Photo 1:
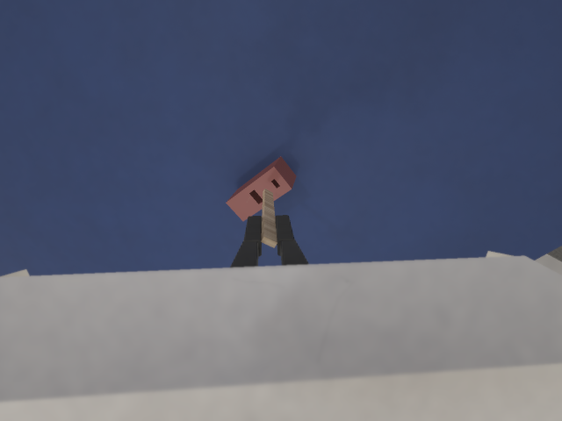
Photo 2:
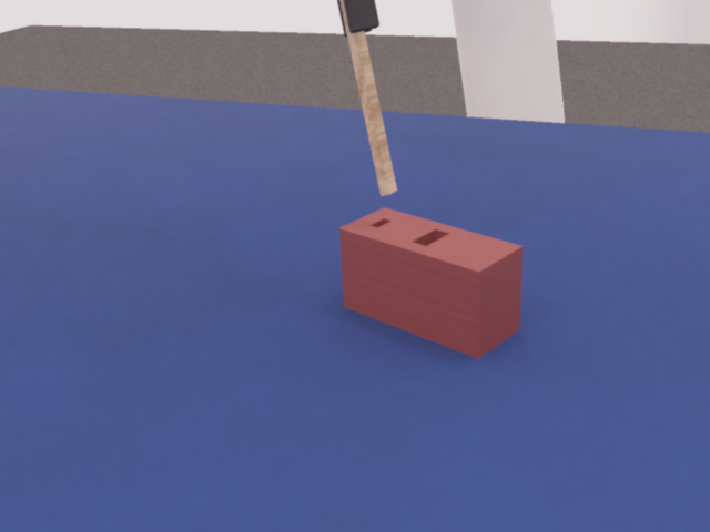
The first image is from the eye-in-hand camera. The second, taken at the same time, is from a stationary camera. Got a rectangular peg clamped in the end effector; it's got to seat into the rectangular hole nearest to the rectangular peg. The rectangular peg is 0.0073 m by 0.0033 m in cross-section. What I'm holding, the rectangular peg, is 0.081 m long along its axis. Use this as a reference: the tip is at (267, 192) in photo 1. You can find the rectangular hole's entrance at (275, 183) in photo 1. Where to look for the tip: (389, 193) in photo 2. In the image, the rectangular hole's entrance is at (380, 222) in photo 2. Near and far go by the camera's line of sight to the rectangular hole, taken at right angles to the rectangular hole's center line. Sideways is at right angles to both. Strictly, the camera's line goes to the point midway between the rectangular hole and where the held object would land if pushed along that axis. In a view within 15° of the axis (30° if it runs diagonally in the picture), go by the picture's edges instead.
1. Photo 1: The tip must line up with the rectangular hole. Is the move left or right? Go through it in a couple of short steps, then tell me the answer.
Tip at (267, 192), rectangular hole at (275, 183)
Gap along the axis ≈ 12.1 mm
Pushed straight in, it lands at (271, 186)
Its miss has a component of 2.6 px left
Scale that way ≈ 1.19 px/mm
Offset = 2.6 / 1.19 = 2.2 mm
Answer: Right
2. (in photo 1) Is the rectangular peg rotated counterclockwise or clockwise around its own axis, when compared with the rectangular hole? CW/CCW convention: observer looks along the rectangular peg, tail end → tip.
Counterclockwise
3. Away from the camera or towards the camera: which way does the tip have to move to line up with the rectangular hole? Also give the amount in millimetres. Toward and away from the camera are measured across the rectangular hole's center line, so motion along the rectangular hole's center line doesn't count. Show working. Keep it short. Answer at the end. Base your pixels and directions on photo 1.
Photo 1: tip at (267, 192), rectangular hole at (275, 183)
Photo 2: tip at (389, 193), rectangular hole at (380, 222)
Let g be the gap along the axis, d the offset away from photo 1's camera, and s the offset to the right in photo 1
s ≈ -2.2 mm
In photo 1 it looks 8.9 mm out along the axis: 0.43 g + 0.9 d + 0.01 s = 8.9
In photo 2 it looks 9.9 mm out along the axis: 0.93 g - 0.12 d + 0.36 s = 9.9
Solving: g = 12.0 mm, d = 4.2 mm
Answer: 4.2 mm towards
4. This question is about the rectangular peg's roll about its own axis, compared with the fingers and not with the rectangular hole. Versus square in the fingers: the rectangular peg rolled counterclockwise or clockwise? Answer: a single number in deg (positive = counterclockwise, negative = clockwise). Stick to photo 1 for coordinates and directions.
-30
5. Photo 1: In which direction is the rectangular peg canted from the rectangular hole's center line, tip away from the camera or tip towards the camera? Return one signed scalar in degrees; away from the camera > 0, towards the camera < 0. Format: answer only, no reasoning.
13
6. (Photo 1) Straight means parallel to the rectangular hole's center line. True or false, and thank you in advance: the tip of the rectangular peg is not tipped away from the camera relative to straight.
False
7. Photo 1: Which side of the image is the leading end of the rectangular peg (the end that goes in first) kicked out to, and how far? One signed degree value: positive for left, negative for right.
9°
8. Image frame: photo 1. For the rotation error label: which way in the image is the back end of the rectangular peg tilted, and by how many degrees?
Right, 9°
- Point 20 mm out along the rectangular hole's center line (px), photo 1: (270, 193)
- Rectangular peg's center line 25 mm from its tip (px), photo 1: (268, 202)
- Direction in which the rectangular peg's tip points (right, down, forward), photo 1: [-0.06, -0.37, 0.93]
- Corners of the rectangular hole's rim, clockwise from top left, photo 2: (369, 225), (383, 218), (391, 220), (377, 227)
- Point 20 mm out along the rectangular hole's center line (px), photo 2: (378, 168)
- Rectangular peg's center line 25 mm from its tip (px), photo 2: (373, 120)
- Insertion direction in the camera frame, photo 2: [0.05, 0.90, 0.42]
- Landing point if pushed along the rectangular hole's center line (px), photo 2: (390, 226)
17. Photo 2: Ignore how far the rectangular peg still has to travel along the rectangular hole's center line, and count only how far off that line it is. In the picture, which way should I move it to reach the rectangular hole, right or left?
left
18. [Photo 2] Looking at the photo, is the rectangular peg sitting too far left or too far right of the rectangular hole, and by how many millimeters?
Too far right, 3.3 mm
